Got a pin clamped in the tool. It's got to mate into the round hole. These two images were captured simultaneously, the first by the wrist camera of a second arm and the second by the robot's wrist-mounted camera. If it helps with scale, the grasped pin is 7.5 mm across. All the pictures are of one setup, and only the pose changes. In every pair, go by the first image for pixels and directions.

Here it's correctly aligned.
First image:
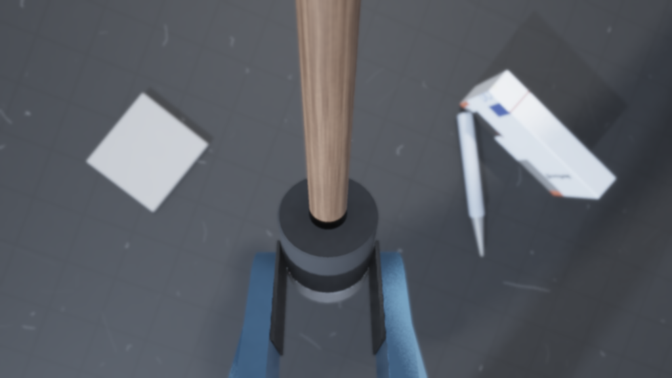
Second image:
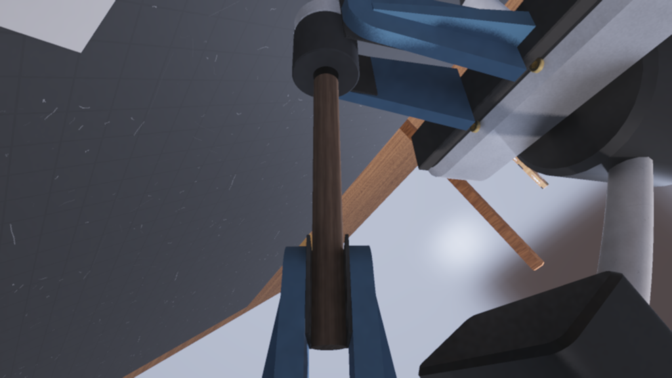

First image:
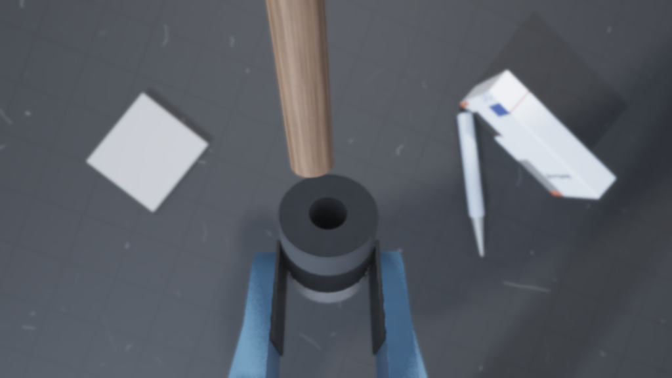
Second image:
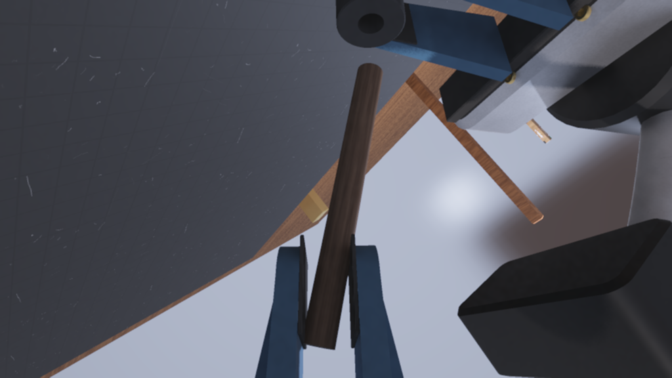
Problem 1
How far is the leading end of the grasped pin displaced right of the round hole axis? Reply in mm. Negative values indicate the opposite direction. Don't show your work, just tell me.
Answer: -2.7

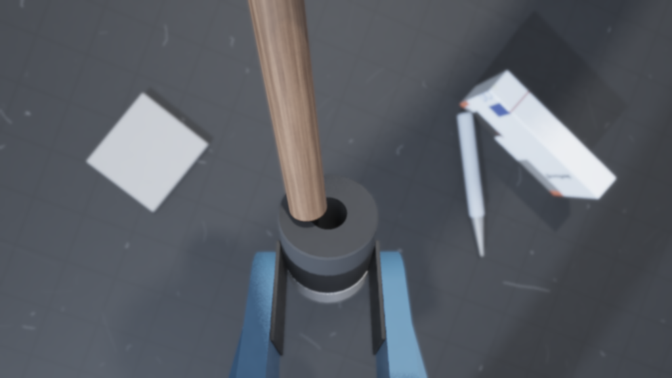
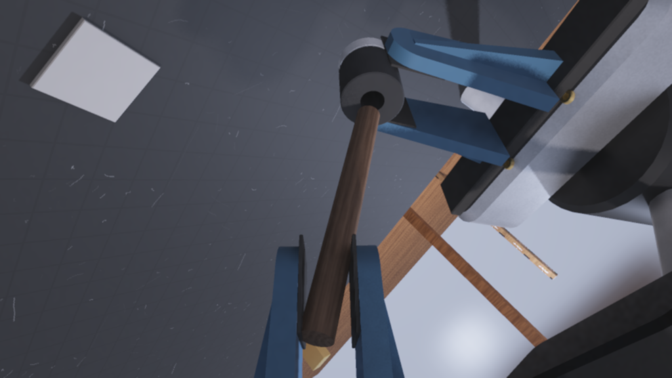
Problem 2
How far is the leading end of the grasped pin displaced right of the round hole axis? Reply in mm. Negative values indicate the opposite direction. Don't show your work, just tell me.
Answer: -4.0
